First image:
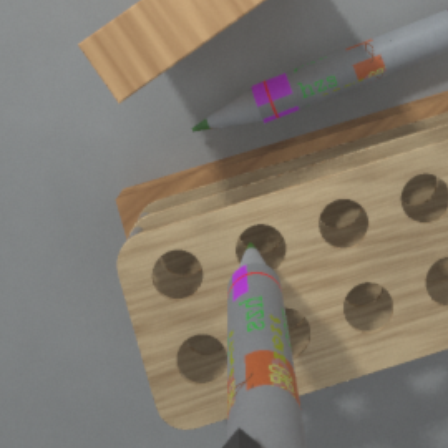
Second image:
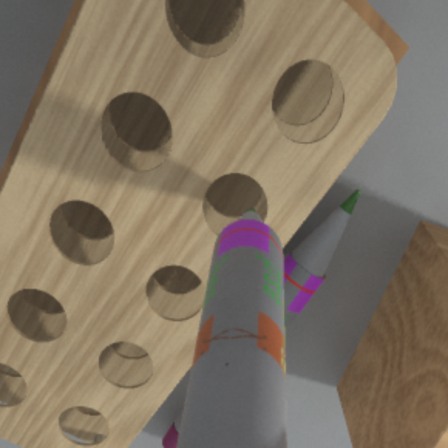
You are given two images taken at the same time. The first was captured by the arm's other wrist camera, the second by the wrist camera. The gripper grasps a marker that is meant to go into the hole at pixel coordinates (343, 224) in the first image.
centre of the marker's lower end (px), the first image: (250, 245)
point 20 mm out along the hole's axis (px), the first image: (350, 246)
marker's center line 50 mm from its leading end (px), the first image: (257, 325)
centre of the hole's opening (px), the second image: (175, 294)
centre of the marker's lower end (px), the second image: (251, 210)
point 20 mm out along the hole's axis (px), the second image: (173, 325)
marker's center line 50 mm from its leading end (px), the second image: (245, 290)
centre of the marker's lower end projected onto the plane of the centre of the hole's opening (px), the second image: (251, 207)
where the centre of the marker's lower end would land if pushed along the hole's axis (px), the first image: (250, 242)
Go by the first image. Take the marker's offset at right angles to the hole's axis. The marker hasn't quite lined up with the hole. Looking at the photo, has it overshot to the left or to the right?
It has overshot to the left.
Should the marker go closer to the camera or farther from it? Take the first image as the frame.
Closer
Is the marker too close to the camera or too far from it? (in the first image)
Too far
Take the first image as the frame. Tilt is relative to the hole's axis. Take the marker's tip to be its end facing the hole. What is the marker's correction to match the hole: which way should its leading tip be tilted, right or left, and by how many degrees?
Right, 3 degrees
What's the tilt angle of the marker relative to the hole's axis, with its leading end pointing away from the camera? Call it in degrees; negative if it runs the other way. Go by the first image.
-3
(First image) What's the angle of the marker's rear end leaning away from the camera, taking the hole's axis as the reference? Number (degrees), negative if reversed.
3
